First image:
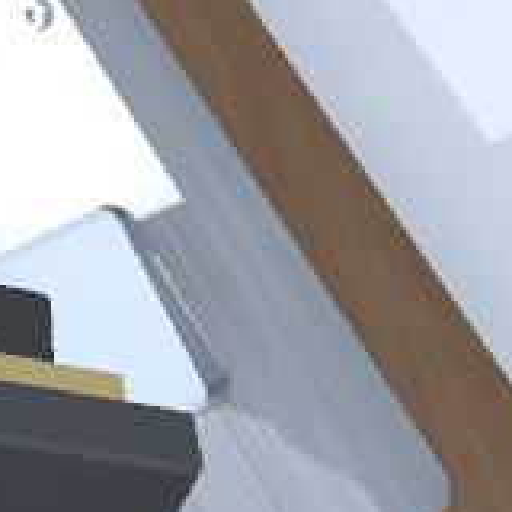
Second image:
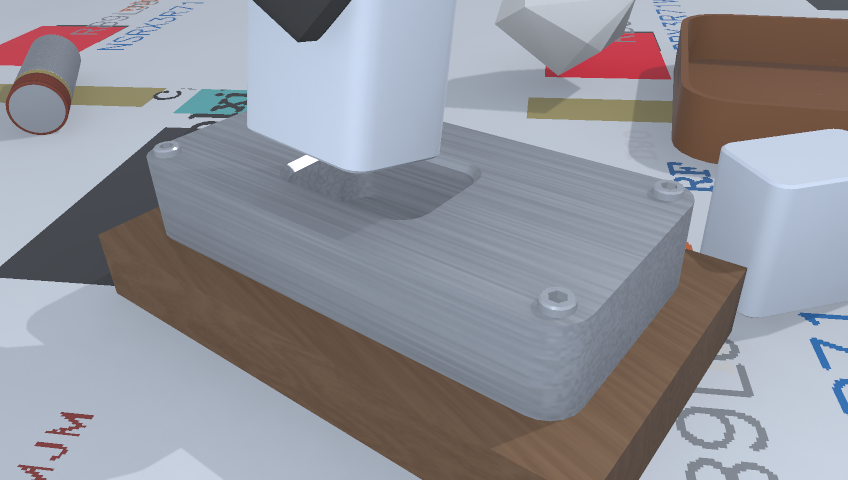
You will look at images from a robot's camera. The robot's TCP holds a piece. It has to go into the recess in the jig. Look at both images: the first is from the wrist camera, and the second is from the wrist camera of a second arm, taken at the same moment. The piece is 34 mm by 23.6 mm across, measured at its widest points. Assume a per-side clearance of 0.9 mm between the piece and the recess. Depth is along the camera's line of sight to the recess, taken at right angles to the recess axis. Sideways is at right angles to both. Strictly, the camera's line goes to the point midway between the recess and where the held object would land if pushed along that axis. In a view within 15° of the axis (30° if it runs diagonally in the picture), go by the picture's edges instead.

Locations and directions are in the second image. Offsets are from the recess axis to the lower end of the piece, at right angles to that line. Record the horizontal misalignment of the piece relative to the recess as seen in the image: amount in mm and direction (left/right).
7 mm left
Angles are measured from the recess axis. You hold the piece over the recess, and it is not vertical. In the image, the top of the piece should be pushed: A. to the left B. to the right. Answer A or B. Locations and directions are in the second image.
A
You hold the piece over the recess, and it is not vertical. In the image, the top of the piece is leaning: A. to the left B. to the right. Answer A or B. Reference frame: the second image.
B
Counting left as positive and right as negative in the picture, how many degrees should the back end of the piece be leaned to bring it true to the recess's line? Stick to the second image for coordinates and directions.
8.5°
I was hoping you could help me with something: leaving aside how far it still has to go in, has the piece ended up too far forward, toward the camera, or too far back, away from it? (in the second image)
forward
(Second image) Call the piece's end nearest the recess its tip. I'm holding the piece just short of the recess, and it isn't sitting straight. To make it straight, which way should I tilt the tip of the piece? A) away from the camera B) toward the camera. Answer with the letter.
A
